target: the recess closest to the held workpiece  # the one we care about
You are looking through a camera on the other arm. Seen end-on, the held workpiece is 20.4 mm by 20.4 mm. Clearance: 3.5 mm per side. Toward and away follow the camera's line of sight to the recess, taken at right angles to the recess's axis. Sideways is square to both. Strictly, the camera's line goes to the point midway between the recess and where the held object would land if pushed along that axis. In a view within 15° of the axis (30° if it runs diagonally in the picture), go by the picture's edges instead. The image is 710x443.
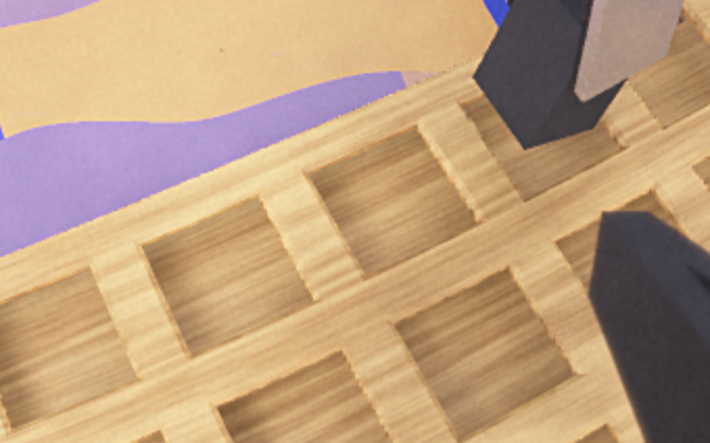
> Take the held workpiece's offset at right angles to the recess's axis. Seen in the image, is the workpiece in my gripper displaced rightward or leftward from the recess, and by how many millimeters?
Leftward, 3.7 mm
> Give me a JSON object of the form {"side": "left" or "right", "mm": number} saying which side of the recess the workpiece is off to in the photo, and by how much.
{"side": "left", "mm": 3.7}
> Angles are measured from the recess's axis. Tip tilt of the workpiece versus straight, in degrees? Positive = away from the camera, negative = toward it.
-14.3°
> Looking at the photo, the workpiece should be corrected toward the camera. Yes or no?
No
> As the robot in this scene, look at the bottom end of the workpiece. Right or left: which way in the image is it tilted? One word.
left
